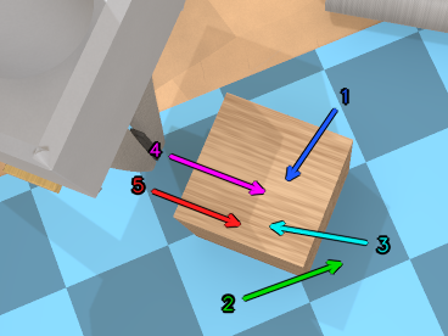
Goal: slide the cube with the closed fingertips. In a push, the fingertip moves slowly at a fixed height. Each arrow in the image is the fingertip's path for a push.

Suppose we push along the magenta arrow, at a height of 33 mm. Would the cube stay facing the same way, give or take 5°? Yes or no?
Yes
